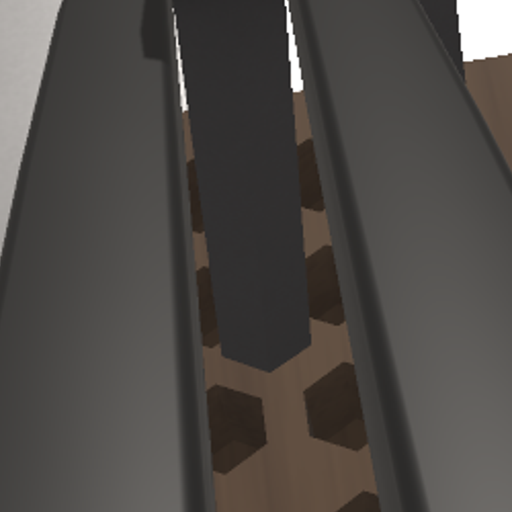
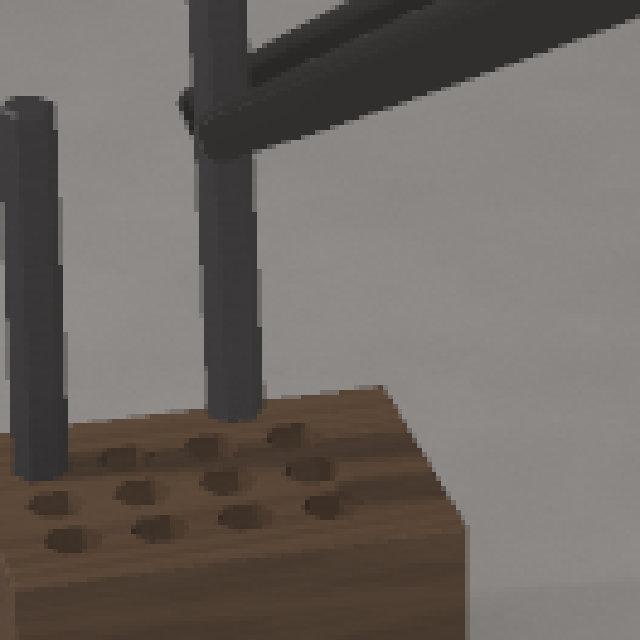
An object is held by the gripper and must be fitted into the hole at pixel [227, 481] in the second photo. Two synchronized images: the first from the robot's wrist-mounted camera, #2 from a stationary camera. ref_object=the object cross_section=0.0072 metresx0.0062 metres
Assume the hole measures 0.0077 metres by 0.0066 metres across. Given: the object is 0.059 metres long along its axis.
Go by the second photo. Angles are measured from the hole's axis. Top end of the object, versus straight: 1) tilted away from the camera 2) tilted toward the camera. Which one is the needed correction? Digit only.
2
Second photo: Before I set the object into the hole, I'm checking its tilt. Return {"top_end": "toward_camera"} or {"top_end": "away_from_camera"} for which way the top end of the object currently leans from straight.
{"top_end": "away_from_camera"}
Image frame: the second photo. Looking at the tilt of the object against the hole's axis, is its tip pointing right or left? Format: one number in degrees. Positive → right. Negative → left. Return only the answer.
1.2
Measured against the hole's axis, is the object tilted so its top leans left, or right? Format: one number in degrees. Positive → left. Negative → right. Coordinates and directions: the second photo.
1.2
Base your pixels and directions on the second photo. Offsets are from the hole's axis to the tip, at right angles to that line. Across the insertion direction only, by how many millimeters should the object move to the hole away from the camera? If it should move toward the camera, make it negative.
+4.6 mm
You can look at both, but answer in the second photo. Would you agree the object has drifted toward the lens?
Yes
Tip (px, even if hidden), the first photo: [264, 332]
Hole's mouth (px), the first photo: [350, 405]
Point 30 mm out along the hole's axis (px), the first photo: [296, 164]
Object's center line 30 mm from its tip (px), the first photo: [234, 49]
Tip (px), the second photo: [235, 414]
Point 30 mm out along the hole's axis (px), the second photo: [223, 267]
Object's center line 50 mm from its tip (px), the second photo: [218, 32]
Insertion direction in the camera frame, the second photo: [-0.03, 0.90, 0.43]
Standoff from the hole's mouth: 11.9 mm
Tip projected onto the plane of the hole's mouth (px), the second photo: [237, 498]
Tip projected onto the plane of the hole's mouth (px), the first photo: [287, 417]
